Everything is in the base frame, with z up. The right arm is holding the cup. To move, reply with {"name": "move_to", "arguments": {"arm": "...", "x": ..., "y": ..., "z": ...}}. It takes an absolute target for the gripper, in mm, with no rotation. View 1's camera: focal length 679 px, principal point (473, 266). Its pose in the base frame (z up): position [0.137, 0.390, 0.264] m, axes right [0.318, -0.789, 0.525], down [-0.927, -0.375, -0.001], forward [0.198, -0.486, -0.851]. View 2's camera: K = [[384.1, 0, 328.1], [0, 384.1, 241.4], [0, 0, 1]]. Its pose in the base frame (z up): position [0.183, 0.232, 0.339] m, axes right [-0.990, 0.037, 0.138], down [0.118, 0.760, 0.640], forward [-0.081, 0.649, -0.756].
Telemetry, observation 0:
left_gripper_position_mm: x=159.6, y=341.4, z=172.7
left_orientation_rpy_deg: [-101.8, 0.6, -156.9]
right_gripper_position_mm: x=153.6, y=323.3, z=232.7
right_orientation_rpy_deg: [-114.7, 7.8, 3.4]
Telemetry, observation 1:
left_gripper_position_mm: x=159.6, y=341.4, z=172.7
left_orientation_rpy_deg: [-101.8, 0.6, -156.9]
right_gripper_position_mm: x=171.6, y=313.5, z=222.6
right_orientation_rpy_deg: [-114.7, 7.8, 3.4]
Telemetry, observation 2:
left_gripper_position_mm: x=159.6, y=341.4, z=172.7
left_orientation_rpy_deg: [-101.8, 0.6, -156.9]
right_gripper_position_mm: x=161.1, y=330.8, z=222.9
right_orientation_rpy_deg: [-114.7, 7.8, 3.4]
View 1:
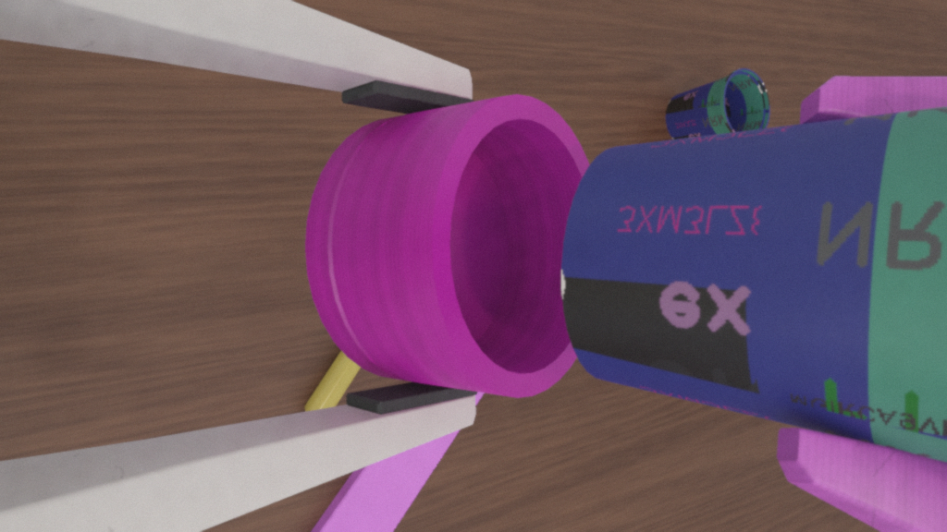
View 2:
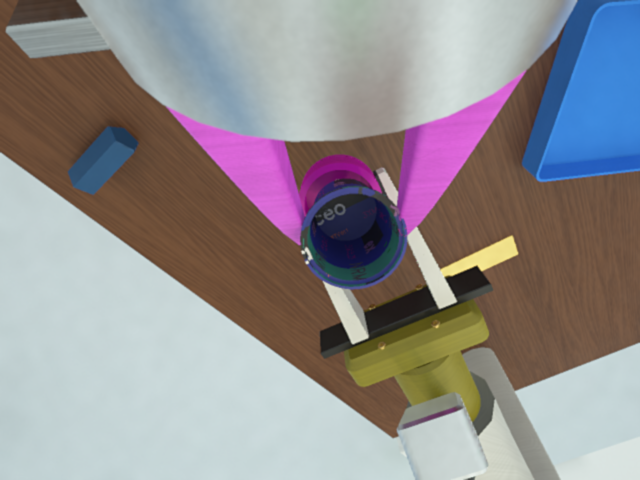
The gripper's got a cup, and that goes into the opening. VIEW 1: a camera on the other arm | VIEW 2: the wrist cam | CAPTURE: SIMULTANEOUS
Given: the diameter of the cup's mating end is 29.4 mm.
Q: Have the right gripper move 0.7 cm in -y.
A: {"name": "move_to", "arguments": {"arm": "right", "x": 161.1, "y": 323.8, "z": 222.9}}
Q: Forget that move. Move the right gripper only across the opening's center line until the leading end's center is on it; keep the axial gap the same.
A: {"name": "move_to", "arguments": {"arm": "right", "x": 163.1, "y": 332.1, "z": 223.1}}
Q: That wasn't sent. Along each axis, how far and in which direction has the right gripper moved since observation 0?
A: x=7.5, y=7.5, z=-9.8
